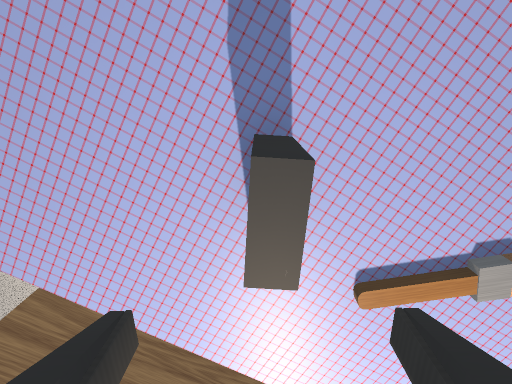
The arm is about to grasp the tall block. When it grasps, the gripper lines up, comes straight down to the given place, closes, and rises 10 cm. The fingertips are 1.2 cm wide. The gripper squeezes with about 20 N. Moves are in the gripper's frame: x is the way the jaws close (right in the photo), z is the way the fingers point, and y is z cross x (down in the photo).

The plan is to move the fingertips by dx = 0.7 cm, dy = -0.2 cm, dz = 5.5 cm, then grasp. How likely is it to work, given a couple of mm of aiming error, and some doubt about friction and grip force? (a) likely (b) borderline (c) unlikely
b

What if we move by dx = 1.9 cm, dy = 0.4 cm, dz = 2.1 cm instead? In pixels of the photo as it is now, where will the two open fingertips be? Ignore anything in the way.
[216, 287] and [416, 285]

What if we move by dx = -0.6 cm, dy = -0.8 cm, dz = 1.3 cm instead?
[129, 274] and [355, 272]

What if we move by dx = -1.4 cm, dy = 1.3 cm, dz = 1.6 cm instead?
[121, 320] and [322, 318]

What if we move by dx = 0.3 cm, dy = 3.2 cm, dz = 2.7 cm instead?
[184, 336] and [357, 335]

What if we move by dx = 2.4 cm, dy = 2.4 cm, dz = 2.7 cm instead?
[234, 320] and [413, 319]

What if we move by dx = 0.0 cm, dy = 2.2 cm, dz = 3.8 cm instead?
[182, 296] and [343, 294]

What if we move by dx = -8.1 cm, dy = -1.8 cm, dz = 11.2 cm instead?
[82, 170] and [189, 168]
